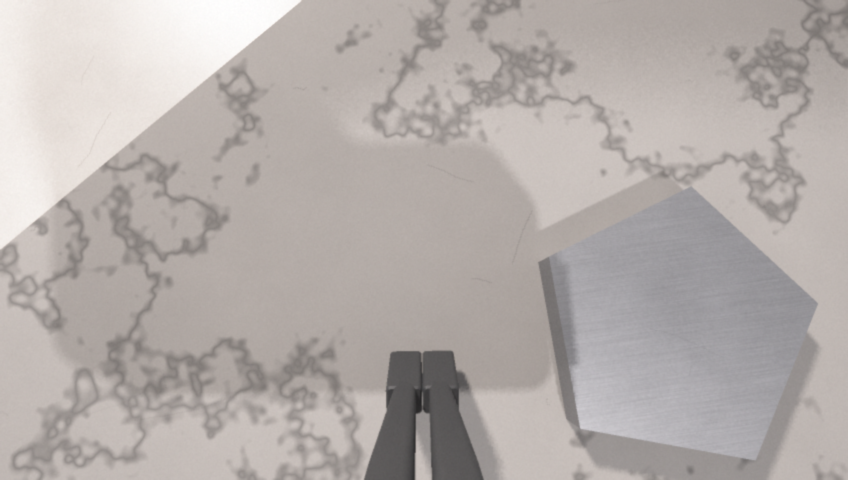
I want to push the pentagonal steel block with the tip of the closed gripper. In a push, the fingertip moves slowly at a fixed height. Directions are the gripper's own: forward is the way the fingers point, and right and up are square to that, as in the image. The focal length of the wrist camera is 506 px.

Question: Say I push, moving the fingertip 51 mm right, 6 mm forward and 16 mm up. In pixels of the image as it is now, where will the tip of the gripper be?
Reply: (601, 299)

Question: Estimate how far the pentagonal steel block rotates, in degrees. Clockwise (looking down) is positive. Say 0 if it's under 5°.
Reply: 12
